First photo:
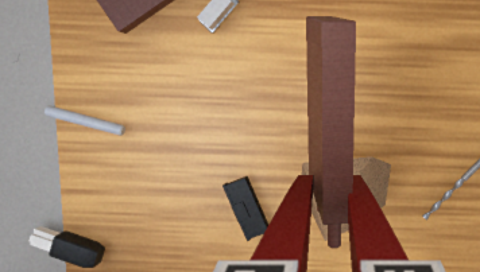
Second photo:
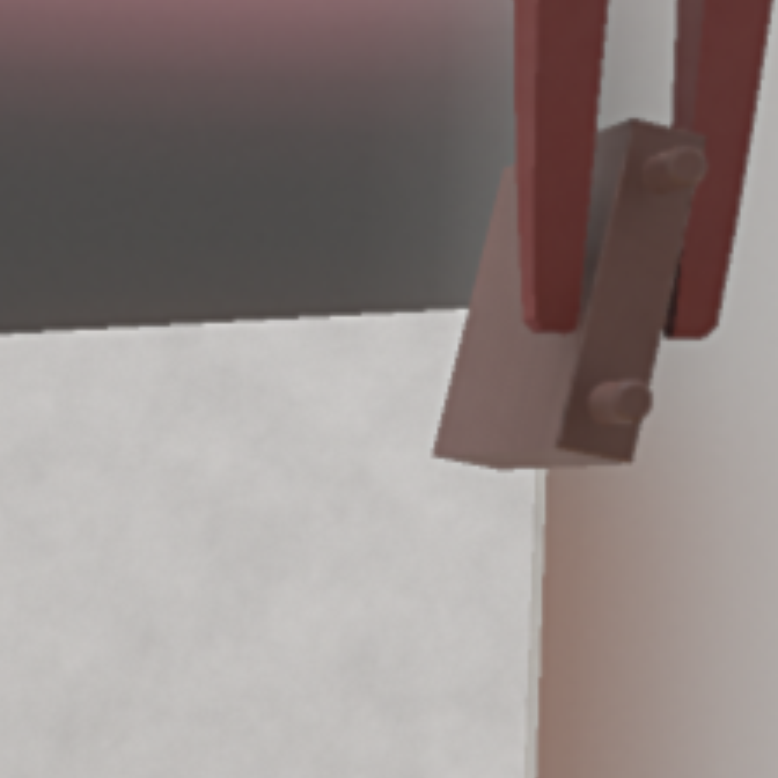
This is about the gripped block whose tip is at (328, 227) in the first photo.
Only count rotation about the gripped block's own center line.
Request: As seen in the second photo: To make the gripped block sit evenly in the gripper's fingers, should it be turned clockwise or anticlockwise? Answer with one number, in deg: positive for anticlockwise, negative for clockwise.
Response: 9
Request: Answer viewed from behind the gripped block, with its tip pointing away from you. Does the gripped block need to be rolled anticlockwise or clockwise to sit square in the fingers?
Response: Clockwise
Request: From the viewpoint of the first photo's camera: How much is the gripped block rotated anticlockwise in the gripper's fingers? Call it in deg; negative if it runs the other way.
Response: 9
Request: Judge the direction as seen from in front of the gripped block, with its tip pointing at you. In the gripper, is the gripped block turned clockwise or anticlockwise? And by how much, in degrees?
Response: 9° clockwise
